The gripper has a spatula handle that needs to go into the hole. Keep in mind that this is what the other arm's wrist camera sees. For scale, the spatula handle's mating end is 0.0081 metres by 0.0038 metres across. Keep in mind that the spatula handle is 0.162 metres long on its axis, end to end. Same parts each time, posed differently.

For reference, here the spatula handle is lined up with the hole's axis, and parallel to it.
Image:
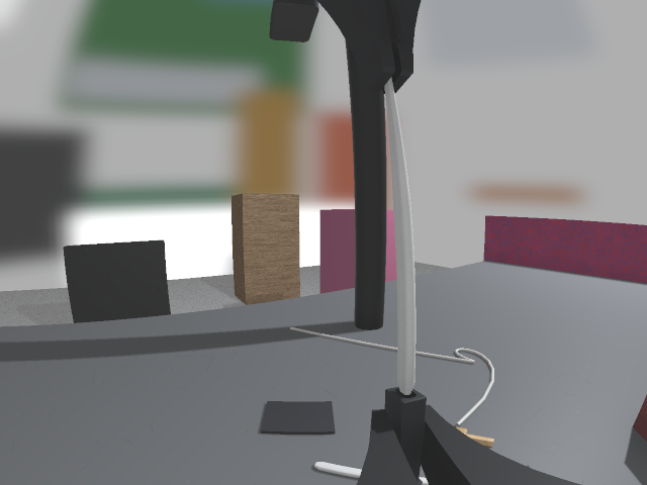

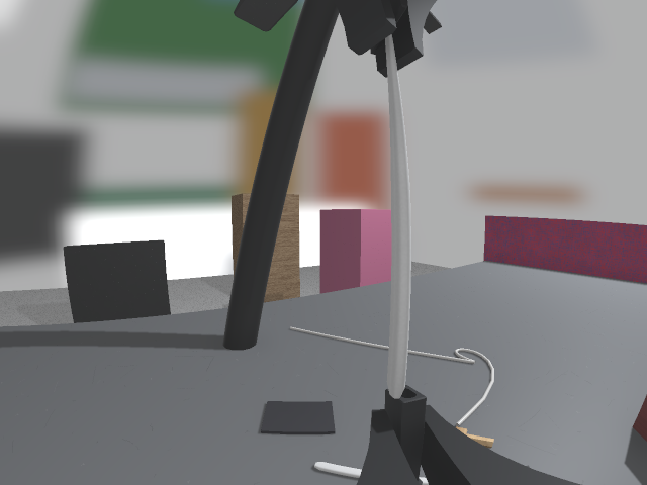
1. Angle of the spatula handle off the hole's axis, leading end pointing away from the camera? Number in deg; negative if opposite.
3.1

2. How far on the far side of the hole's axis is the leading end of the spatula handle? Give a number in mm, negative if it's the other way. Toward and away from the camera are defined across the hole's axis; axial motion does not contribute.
-7.8

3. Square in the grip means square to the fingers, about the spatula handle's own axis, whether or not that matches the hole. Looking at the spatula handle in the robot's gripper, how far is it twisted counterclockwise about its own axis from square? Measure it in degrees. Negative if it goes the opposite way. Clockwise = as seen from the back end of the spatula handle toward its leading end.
-27.4

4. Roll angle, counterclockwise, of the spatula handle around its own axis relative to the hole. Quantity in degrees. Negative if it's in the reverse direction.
-2.2

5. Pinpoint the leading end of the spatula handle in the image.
[394, 395]

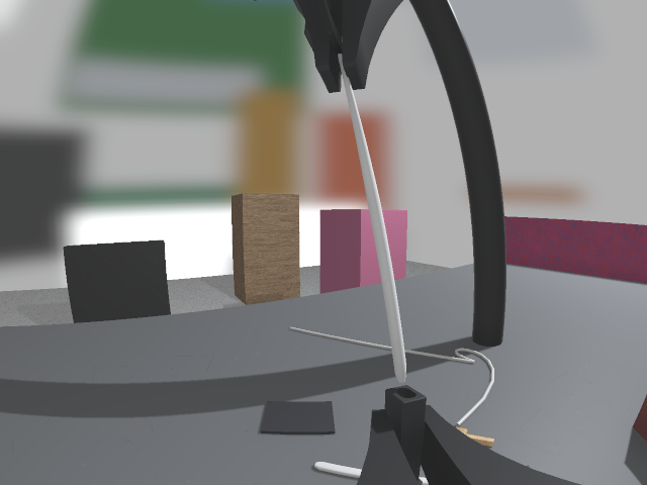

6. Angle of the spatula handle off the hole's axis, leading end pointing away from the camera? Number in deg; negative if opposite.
4.1

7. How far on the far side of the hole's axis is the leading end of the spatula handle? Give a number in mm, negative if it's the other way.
4.0

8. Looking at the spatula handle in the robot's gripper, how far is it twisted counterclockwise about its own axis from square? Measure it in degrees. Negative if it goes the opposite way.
0.6

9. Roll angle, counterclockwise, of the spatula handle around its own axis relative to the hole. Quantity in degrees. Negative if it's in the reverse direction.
-31.1

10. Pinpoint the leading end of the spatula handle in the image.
[402, 380]

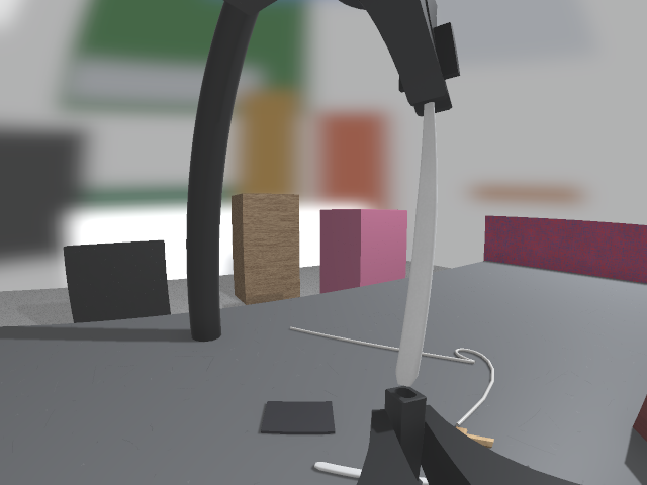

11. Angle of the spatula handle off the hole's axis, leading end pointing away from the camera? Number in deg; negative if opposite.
-8.8

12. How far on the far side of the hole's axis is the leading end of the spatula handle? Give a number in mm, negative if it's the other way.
0.2

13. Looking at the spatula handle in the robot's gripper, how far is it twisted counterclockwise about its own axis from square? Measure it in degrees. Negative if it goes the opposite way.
-13.5

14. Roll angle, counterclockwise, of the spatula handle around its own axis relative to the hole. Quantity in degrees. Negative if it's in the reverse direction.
32.9

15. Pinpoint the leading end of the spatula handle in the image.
[404, 384]

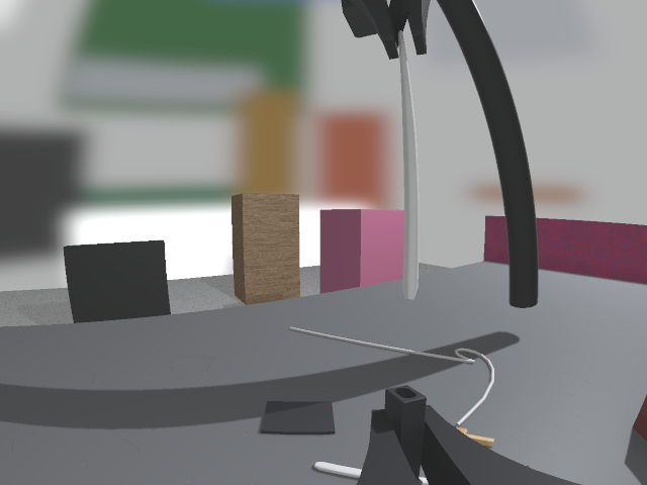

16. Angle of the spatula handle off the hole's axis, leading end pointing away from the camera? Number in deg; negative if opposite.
-6.1

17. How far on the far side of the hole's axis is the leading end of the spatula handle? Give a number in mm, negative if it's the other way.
2.7

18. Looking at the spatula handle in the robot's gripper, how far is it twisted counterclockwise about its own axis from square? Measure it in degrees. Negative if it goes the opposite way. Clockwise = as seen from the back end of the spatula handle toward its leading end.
24.2

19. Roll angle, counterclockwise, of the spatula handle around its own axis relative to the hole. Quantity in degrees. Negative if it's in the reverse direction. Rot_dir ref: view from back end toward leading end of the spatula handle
-11.9

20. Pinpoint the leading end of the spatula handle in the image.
[409, 299]

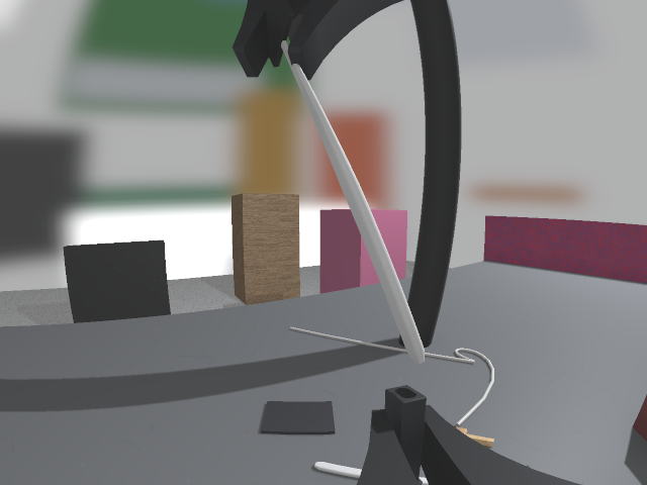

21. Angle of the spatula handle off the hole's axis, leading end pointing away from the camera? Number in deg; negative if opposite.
12.0

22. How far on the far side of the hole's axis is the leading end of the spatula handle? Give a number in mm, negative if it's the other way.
4.1

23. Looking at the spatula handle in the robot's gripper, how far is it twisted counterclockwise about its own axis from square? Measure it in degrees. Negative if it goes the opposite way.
30.2

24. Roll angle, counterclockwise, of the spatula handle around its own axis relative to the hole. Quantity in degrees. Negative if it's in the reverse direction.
2.9

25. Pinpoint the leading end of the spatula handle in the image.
[419, 360]

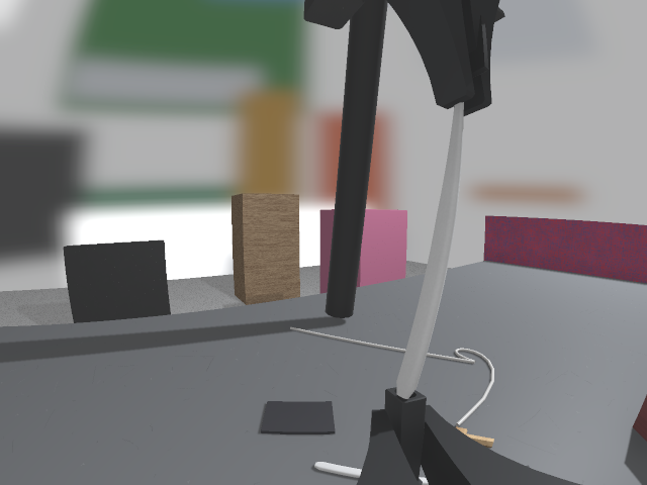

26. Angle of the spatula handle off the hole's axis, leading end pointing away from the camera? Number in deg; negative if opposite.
-8.3

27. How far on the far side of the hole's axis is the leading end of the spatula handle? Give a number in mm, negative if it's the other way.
-4.4

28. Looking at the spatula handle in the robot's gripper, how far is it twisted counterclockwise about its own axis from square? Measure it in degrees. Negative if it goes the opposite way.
-0.5

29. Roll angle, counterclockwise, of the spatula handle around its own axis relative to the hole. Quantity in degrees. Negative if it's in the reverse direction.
10.4

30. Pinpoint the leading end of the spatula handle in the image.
[402, 396]

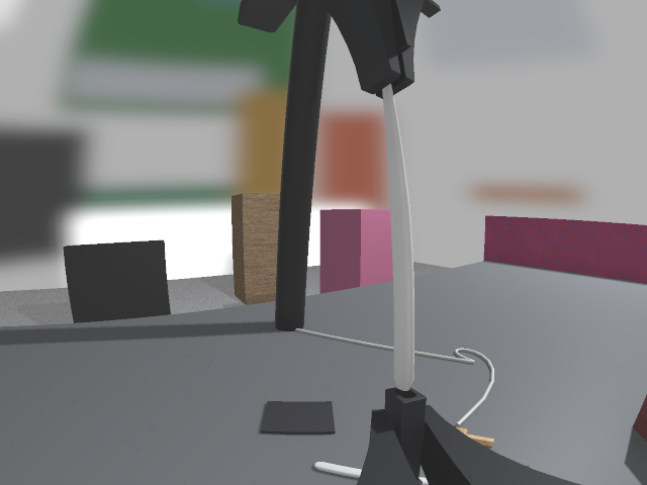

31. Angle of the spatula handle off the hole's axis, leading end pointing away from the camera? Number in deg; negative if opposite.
0.0

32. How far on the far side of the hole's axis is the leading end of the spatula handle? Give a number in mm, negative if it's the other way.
2.8

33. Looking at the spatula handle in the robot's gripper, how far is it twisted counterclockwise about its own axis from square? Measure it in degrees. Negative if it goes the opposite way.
-1.1

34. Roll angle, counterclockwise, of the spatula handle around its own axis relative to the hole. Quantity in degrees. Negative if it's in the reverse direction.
17.6

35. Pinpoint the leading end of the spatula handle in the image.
[403, 388]
